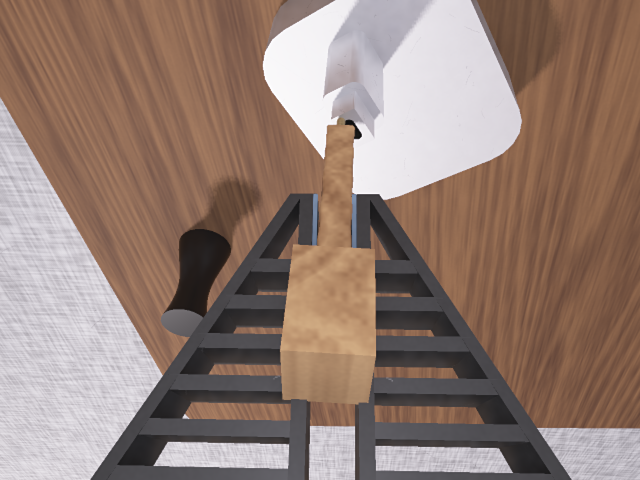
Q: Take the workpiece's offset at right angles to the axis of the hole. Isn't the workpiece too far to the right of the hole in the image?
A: No
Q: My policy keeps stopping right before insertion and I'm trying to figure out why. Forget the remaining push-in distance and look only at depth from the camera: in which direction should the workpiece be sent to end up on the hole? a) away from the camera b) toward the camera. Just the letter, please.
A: a
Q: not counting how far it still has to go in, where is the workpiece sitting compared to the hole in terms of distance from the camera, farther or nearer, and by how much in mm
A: nearer, 0.7 mm
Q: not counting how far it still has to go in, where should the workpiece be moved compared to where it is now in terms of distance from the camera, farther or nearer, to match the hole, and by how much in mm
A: farther, 0.7 mm
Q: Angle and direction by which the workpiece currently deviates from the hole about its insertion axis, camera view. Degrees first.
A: 33° clockwise
